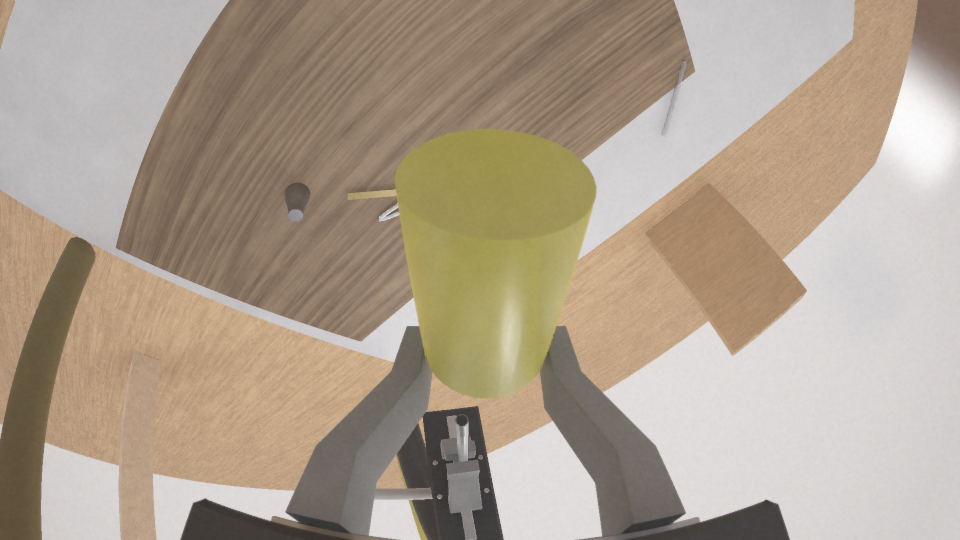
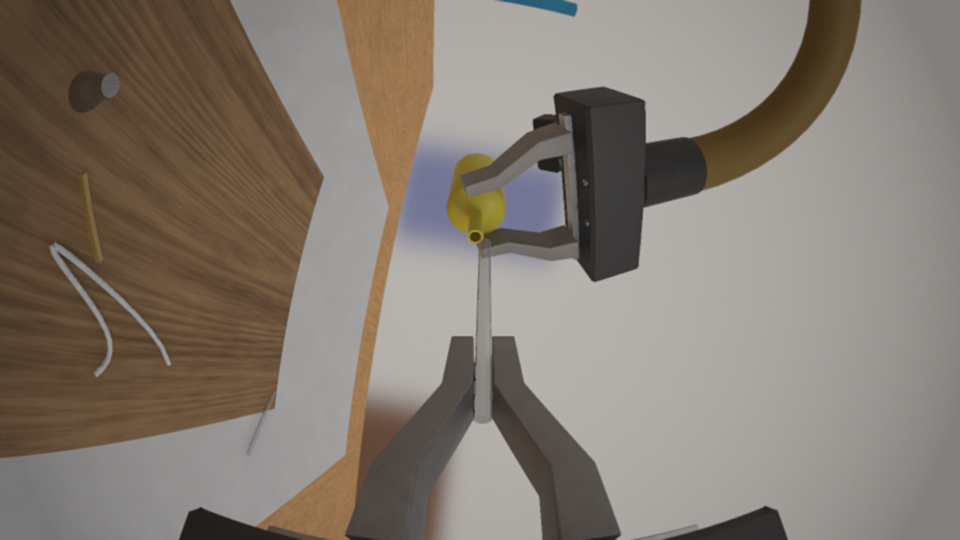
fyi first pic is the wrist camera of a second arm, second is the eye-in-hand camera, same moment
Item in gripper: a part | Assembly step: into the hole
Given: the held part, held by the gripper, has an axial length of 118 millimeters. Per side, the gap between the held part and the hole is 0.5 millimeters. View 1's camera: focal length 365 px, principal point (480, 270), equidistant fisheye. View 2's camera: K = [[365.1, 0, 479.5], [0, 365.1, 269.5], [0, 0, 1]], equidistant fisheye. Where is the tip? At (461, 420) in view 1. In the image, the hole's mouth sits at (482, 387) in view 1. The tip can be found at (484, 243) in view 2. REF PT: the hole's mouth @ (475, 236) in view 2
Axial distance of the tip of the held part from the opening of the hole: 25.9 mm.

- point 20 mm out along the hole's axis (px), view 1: (481, 402)
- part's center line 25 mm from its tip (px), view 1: (462, 433)
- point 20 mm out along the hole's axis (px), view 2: (474, 253)
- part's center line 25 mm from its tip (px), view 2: (484, 267)
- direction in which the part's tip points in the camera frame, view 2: [0.02, -0.58, 0.82]
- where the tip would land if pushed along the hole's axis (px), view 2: (484, 222)
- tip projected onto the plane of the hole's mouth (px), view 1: (460, 402)

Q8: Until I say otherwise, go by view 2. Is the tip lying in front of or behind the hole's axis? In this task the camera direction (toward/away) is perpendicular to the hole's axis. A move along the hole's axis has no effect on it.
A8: in front

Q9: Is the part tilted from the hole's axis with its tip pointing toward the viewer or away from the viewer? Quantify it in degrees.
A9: 0 deg

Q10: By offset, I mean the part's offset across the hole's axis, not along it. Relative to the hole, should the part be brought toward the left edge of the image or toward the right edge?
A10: It should be brought toward the left edge.

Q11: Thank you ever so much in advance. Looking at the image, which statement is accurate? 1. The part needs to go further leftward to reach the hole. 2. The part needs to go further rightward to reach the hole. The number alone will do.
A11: 1
